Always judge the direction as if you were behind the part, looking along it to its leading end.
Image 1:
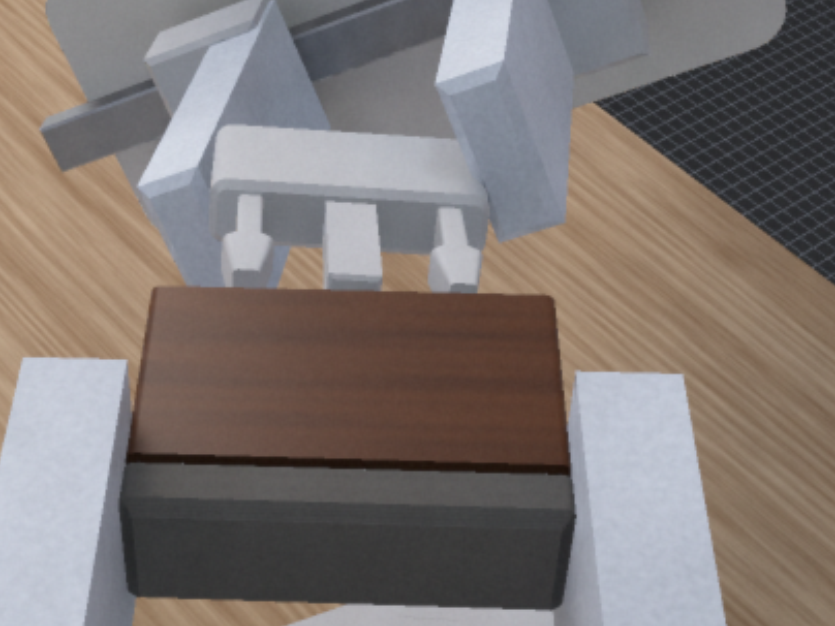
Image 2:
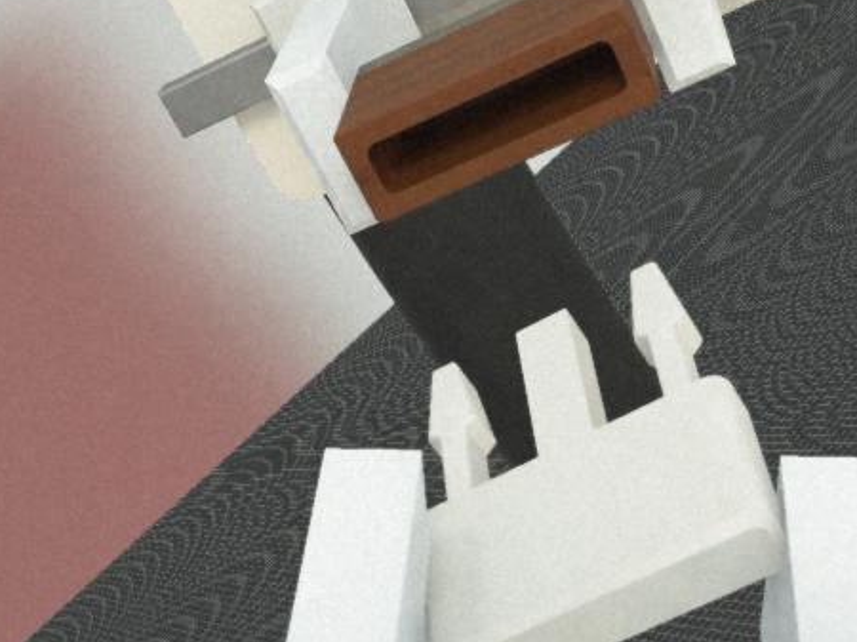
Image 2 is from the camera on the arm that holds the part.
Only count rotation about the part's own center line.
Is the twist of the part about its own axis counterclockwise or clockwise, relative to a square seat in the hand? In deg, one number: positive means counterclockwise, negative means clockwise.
27.2
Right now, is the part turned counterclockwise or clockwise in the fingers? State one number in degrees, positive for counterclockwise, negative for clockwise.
27.2
